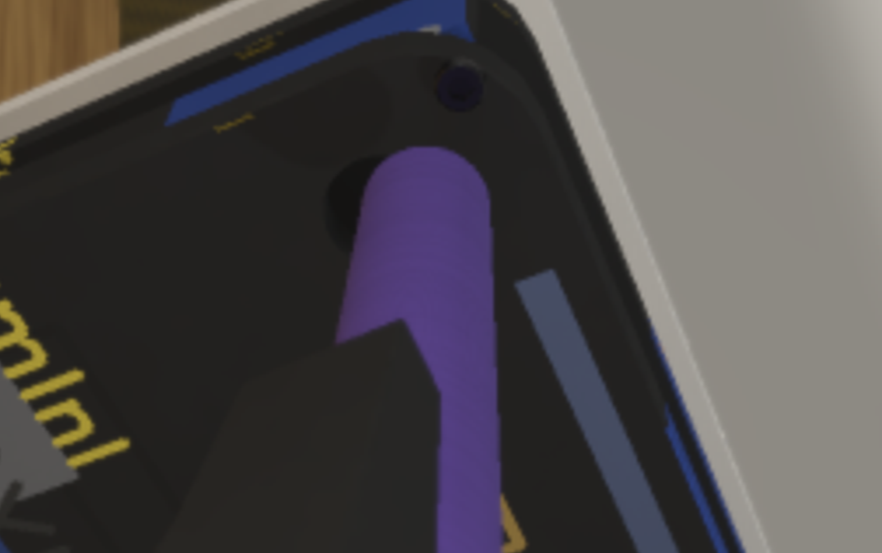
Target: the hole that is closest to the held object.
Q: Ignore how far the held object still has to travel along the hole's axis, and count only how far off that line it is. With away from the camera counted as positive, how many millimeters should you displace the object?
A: 4.2 mm
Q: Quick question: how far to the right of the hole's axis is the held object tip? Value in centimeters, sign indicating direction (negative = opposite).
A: 0.39
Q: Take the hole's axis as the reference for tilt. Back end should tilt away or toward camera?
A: away
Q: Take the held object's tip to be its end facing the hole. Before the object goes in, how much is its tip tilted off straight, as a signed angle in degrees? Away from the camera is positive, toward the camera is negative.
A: +7.7°
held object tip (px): (426,209)
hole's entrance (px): (384,213)
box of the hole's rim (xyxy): [323, 155, 446, 268]
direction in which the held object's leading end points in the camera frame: [0.01, -0.48, 0.88]
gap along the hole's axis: 0.69 cm
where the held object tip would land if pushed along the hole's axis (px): (428,177)
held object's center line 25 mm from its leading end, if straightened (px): (418,345)
